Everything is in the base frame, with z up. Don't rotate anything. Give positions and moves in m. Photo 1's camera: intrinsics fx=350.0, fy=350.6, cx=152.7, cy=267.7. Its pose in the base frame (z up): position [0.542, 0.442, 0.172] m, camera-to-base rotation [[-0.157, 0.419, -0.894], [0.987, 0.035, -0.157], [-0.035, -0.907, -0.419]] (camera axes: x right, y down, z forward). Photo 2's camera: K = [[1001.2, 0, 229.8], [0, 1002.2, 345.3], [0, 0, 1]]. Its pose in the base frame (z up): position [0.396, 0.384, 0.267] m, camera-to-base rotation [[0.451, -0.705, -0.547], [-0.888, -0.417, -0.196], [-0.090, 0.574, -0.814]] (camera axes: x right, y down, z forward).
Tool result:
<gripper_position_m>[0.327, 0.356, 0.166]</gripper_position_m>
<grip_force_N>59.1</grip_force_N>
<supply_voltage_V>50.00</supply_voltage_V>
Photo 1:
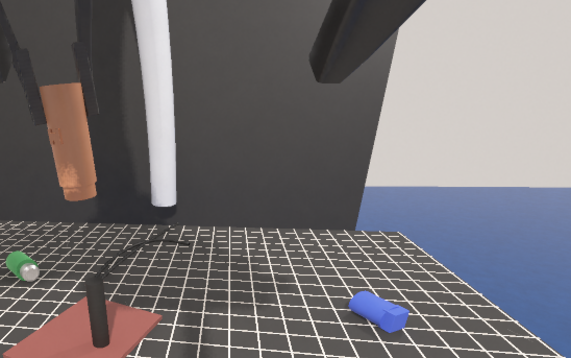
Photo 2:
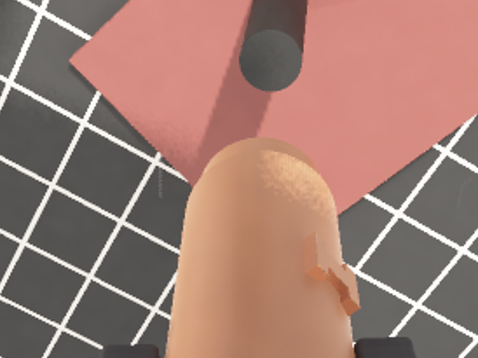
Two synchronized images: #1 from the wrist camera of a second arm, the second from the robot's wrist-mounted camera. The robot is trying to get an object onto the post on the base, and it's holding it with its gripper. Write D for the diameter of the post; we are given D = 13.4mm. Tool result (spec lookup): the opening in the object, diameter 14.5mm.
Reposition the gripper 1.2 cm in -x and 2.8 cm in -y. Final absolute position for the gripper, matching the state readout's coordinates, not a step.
[0.315, 0.328, 0.166]
